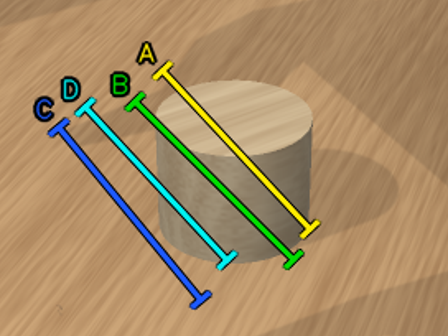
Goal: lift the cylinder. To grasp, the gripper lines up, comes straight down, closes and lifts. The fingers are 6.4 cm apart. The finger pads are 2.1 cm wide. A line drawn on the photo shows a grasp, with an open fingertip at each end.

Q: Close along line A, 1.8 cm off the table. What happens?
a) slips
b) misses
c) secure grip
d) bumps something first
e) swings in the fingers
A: c
